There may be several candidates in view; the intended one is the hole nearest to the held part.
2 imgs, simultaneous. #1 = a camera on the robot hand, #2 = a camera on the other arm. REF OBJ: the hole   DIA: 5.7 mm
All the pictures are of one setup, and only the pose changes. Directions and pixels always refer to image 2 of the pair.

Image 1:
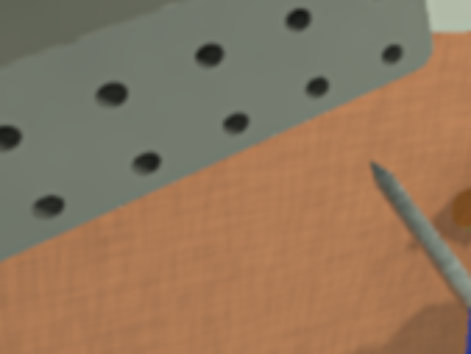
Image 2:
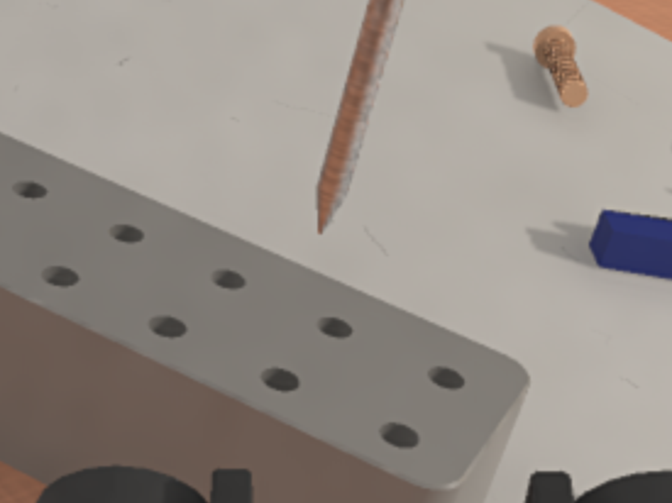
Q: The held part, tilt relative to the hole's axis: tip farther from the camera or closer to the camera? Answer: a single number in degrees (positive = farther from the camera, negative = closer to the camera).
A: -3.1

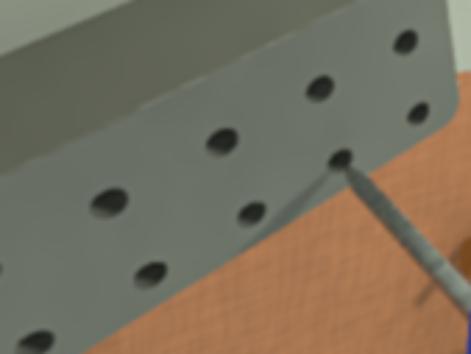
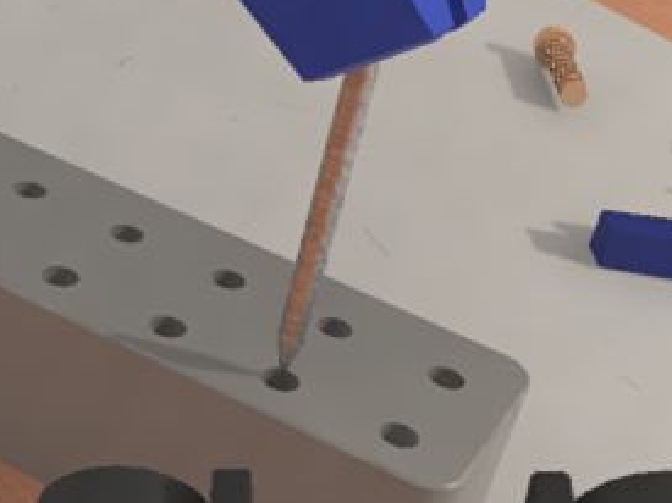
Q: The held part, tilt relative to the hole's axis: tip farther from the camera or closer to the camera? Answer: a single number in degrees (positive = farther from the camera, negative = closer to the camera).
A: 0.0
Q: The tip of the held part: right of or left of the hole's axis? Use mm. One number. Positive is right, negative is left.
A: 0.0

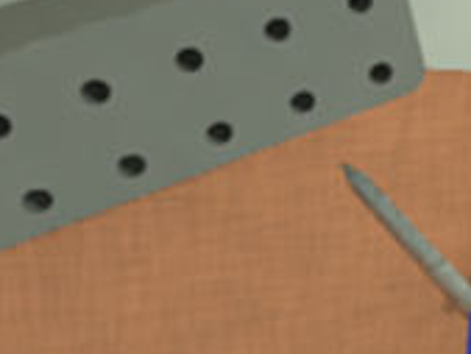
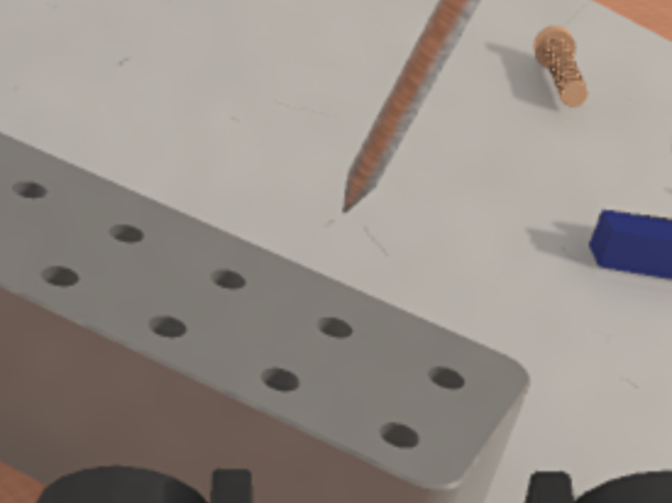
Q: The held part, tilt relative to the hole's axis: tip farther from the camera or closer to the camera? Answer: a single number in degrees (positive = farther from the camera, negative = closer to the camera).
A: 15.6
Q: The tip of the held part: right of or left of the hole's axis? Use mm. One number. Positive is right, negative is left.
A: 2.5

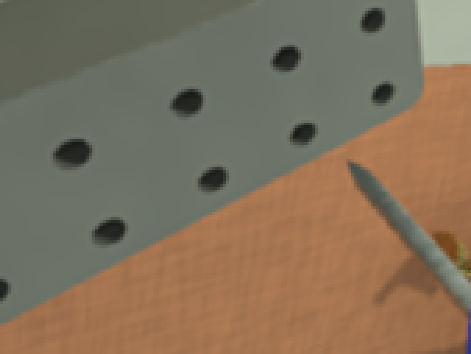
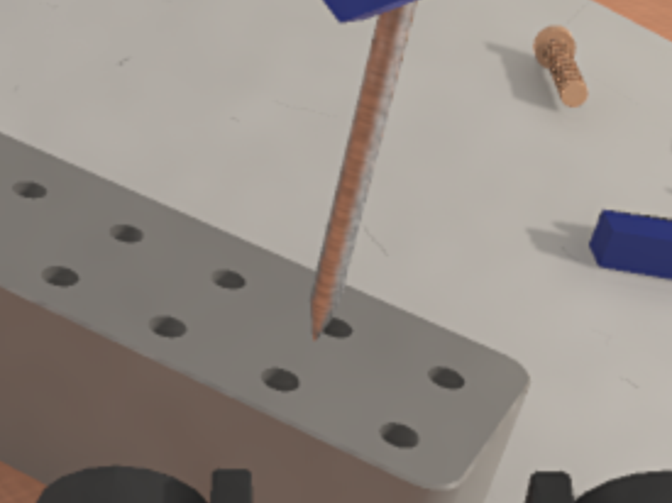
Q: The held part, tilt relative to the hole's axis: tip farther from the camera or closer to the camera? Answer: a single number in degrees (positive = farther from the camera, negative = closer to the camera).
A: -0.5
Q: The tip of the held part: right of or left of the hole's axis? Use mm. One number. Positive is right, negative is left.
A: 3.2

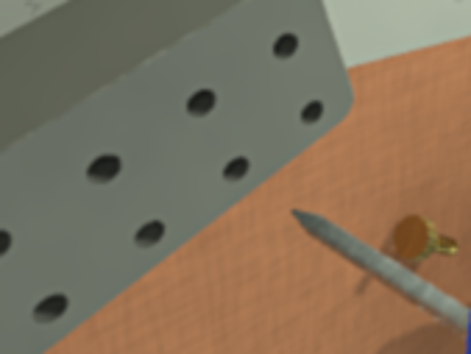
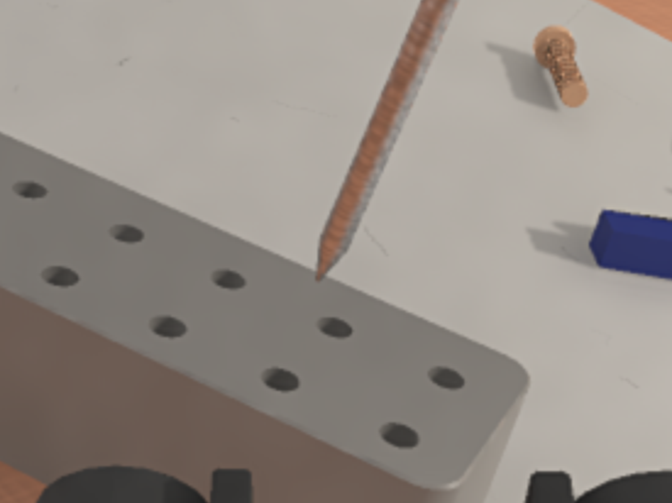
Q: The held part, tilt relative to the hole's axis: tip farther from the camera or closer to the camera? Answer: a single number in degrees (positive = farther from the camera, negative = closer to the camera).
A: 2.6
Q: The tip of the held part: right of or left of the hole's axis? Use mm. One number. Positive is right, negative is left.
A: 1.5
